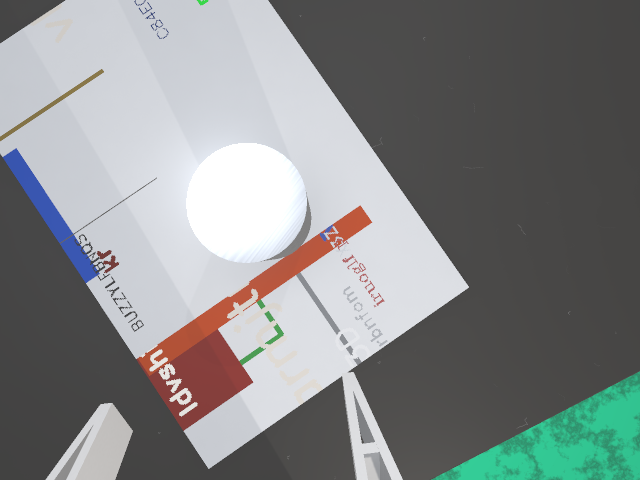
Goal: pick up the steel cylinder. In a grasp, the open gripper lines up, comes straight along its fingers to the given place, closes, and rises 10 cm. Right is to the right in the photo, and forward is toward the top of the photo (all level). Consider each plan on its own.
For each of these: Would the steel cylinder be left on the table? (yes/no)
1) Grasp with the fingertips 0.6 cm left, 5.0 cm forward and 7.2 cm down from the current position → yes
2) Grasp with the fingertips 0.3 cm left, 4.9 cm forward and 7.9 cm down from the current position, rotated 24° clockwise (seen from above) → yes
